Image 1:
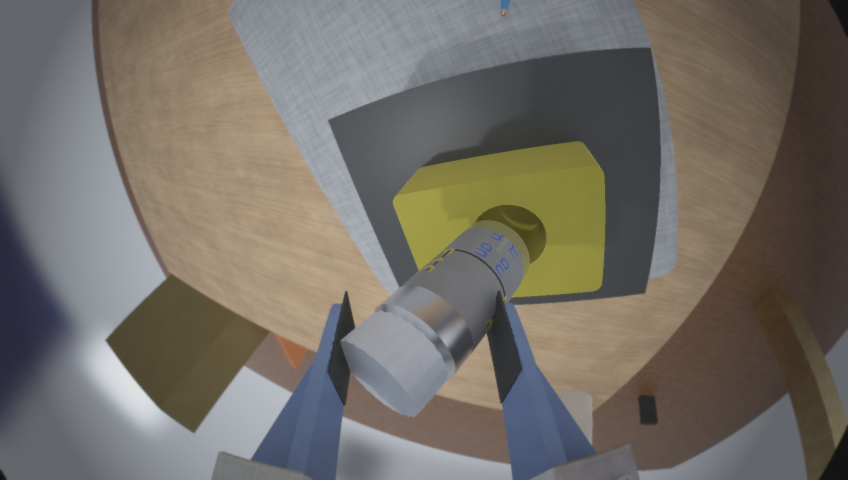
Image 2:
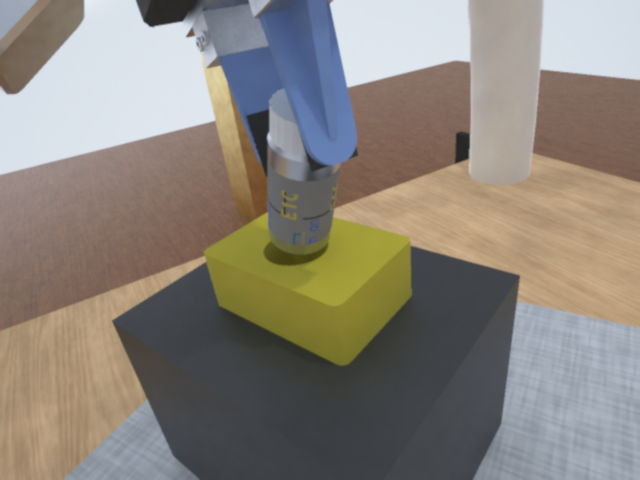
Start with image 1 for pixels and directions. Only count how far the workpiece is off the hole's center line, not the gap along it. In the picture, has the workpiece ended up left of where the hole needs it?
Yes
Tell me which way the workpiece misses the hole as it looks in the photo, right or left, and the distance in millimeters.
Left, 3.8 millimeters
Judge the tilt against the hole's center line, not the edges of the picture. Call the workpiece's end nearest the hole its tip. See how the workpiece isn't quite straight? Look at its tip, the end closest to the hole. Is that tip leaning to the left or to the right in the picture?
Right
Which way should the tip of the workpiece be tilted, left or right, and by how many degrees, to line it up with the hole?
Left, 20 degrees
